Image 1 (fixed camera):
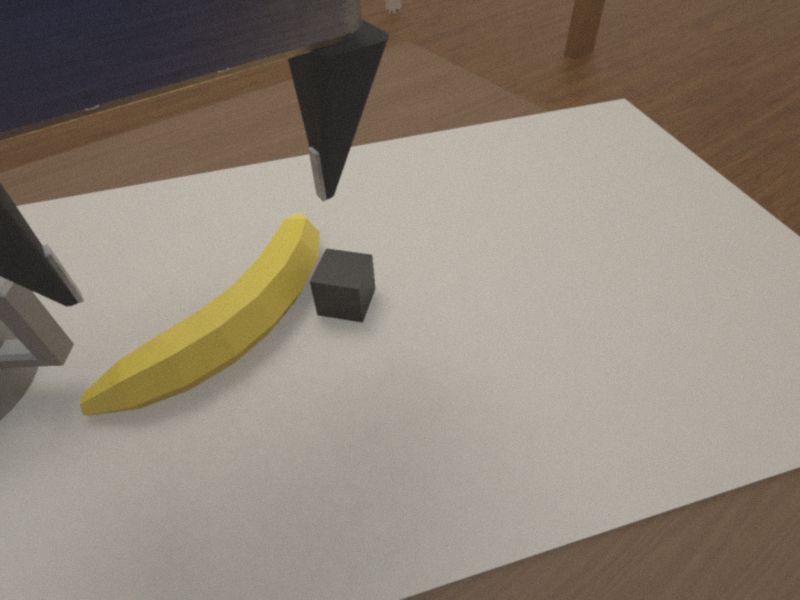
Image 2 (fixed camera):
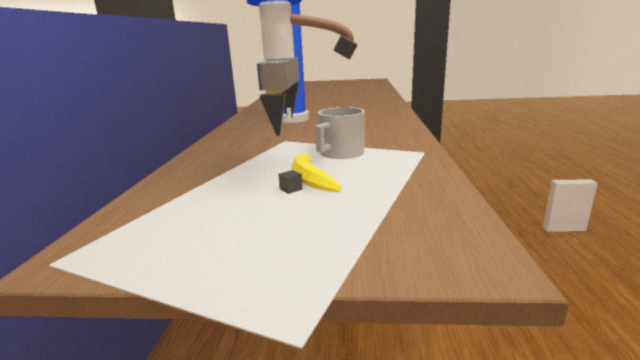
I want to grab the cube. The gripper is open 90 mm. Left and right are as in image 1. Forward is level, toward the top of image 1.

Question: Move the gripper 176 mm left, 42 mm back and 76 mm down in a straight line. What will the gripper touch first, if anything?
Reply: The mug
